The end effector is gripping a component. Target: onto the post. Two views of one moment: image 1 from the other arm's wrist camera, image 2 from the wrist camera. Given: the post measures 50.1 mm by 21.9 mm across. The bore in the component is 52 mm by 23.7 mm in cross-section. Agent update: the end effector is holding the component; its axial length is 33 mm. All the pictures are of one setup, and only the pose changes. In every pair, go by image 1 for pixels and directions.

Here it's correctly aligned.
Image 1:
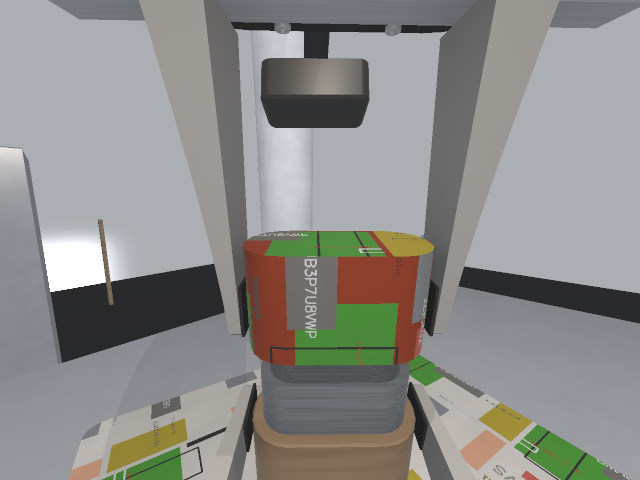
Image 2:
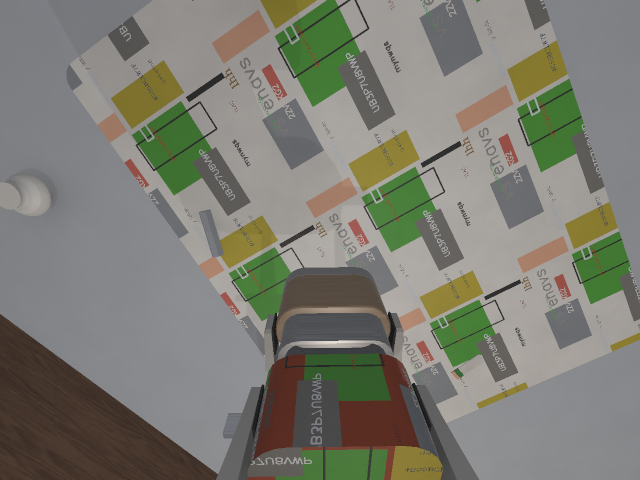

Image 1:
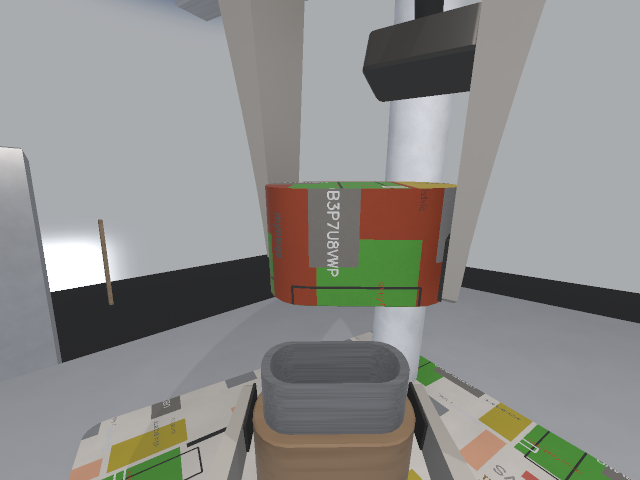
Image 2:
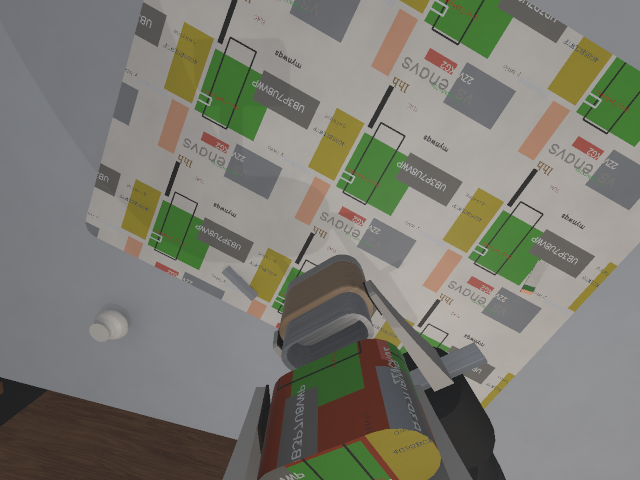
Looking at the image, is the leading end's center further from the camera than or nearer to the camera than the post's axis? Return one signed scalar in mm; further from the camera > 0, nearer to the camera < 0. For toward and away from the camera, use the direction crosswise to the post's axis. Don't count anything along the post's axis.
5
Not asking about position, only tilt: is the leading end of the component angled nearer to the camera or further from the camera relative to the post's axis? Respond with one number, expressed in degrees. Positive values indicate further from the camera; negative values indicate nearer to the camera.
0
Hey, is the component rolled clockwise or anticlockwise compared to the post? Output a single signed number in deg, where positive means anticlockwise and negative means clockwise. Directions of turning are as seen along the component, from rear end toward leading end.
-2

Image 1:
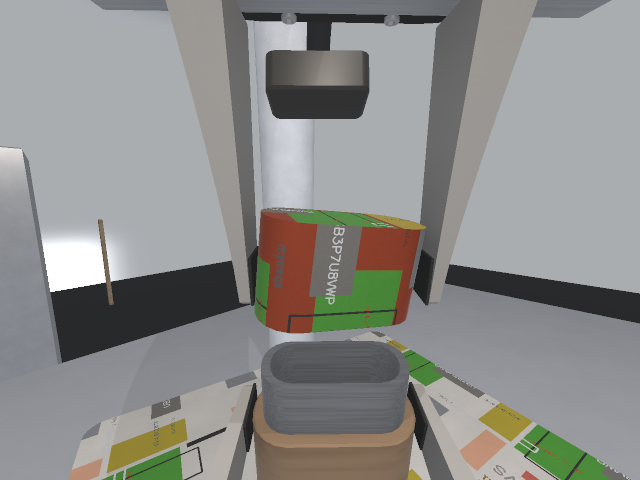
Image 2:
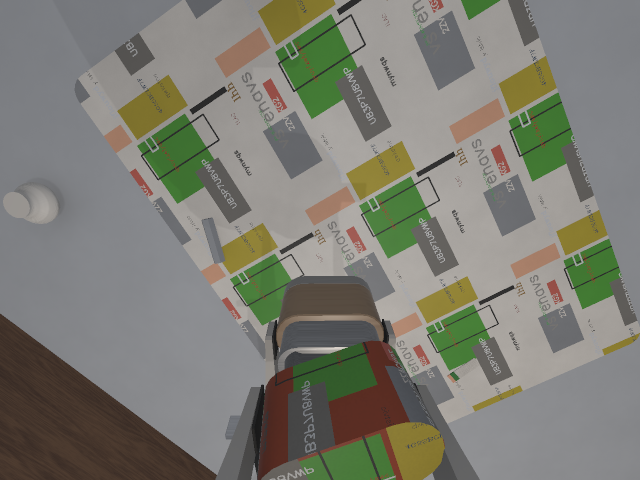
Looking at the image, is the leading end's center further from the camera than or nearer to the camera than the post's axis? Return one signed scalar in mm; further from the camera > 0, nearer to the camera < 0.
8
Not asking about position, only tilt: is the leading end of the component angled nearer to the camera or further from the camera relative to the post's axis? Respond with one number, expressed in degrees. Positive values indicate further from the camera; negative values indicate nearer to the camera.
-2
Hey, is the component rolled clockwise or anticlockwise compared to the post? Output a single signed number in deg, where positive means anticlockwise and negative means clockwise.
17

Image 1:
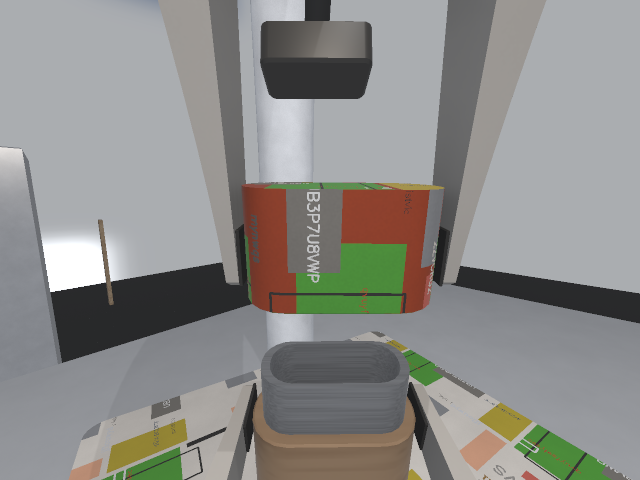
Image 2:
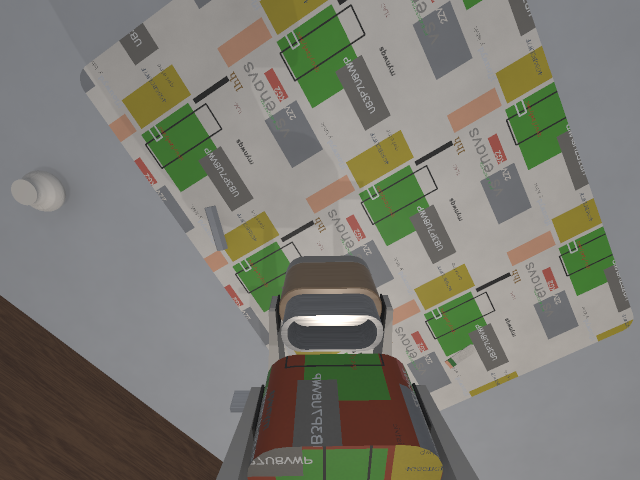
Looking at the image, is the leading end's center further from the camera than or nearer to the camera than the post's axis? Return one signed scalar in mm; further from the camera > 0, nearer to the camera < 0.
0
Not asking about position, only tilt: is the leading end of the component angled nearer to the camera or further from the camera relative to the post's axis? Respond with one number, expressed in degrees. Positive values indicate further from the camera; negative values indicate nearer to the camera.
0
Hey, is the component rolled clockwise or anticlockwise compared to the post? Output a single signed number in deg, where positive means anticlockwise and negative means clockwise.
0
